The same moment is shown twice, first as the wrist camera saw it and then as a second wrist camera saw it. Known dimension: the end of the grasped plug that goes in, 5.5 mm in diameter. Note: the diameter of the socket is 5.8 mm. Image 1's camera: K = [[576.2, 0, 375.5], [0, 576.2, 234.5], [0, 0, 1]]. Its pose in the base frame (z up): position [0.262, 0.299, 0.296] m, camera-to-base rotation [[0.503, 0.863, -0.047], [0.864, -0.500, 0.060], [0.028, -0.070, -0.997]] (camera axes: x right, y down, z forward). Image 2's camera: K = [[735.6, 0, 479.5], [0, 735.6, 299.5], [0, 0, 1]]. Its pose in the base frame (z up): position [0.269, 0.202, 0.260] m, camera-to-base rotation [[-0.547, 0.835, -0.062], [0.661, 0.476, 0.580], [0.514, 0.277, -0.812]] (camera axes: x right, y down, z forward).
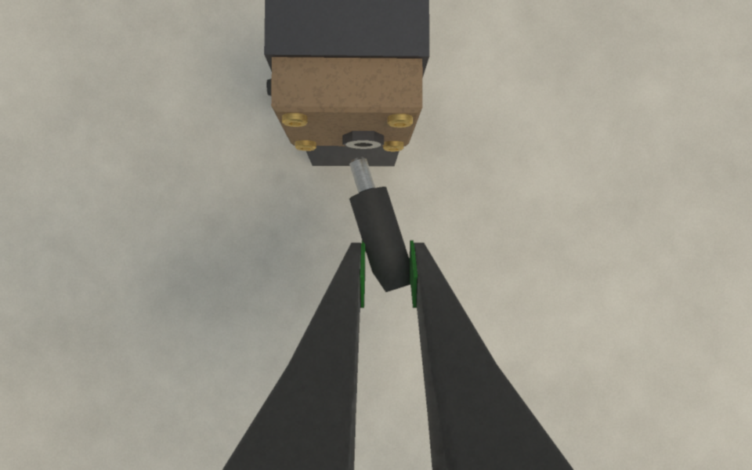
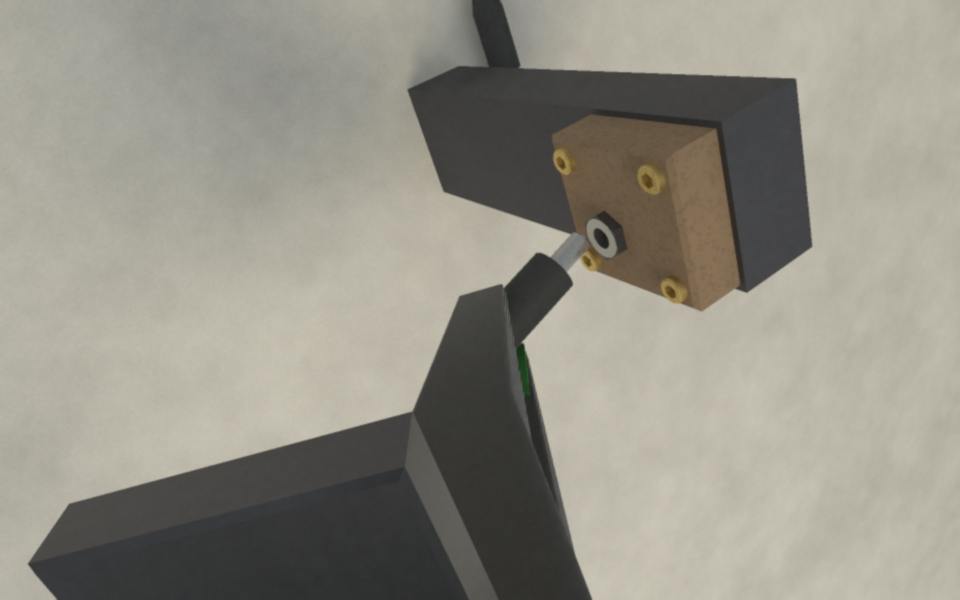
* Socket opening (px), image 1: (363, 144)
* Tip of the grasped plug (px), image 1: (357, 159)
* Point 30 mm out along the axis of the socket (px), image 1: (363, 243)
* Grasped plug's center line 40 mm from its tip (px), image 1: (396, 284)
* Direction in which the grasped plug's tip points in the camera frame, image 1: [-0.30, -0.95, 0.09]
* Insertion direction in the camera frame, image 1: [0.00, -1.00, 0.07]
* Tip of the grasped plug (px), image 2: (582, 238)
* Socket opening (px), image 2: (601, 238)
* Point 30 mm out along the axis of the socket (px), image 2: (505, 296)
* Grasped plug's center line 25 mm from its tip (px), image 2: (516, 311)
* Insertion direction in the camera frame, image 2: [0.80, -0.48, 0.35]
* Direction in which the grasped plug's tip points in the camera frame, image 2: [0.67, -0.72, 0.21]
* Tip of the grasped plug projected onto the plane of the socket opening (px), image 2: (595, 230)
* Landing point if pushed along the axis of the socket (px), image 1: (357, 145)
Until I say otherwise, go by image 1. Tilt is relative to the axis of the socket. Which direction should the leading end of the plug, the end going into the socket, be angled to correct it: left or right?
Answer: right
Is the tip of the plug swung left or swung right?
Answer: It's swung left.
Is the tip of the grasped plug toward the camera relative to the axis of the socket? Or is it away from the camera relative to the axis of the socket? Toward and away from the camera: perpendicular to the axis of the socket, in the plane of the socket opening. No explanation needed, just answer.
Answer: Away
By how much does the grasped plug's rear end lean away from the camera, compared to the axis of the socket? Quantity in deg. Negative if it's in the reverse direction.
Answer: -2
